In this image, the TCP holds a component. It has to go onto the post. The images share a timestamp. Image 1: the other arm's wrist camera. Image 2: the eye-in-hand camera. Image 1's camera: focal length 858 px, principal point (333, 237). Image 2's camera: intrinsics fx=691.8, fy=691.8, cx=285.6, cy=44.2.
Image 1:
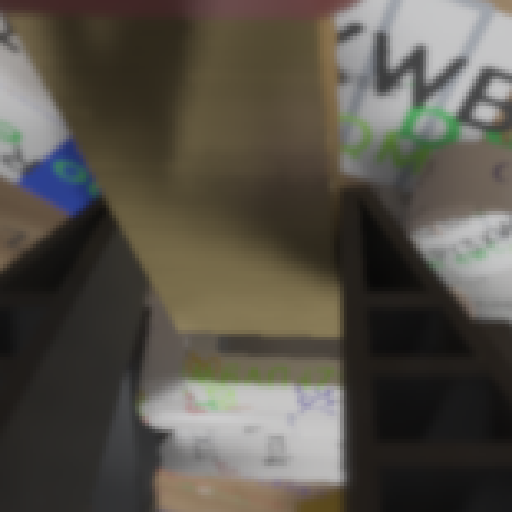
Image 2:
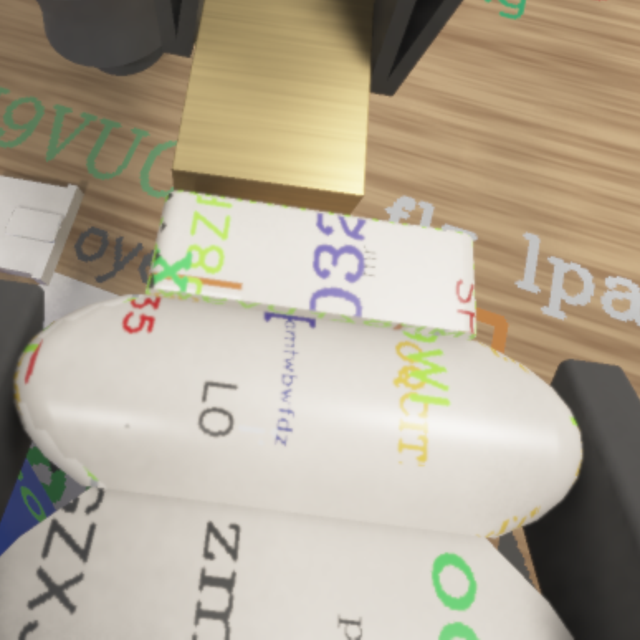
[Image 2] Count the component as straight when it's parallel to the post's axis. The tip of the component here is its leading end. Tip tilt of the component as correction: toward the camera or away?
As correction, the tip should be tilted 4.6° toward the camera.
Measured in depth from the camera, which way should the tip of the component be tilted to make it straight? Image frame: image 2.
Toward the camera
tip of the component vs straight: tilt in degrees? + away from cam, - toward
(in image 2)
+4.6°
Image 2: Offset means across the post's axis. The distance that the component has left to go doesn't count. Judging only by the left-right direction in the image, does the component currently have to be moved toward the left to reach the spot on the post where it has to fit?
Yes
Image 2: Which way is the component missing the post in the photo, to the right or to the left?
It's missing it to the right.
